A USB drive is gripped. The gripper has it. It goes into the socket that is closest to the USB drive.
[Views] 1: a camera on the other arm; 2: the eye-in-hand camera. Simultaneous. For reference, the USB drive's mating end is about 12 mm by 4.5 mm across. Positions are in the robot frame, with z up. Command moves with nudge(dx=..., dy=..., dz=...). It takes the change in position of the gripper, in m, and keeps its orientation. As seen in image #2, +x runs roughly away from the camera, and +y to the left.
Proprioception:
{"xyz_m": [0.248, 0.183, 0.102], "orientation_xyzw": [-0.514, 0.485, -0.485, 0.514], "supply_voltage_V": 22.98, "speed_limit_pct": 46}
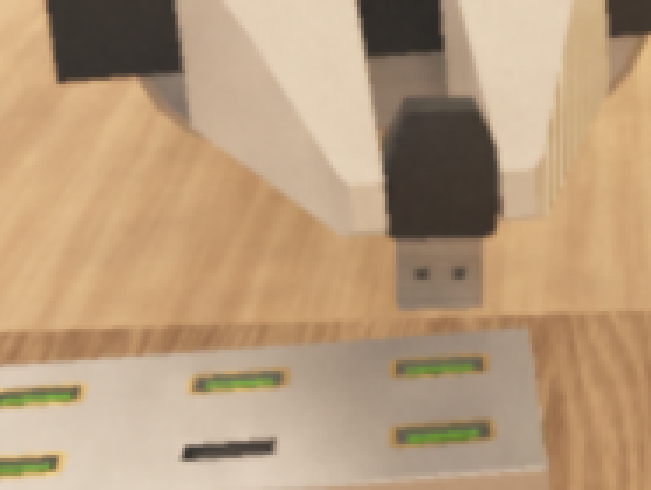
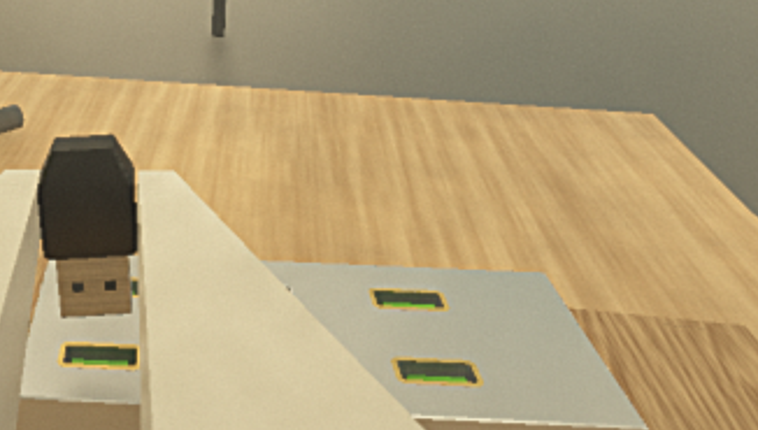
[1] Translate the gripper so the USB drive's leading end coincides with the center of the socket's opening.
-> nudge(dx=0.000, dy=-0.001, dz=-0.010)
